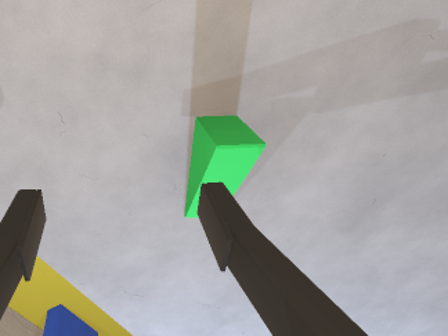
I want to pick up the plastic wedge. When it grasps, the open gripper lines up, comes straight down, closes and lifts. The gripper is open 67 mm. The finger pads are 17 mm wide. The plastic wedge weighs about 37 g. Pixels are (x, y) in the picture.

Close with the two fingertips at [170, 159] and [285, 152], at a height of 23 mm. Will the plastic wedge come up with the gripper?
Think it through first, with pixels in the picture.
Way in: clear.
The fingers overlap it by 10 mm from their tips.
Width at the pads: 26 mm
Once gripped, the pads press on it head-on.
Weight: about 37 g
Center of mass: [216, 166], 16 mm horizontally from the middle of where it's gripped
The pads can hold that.
Answer: Yes.
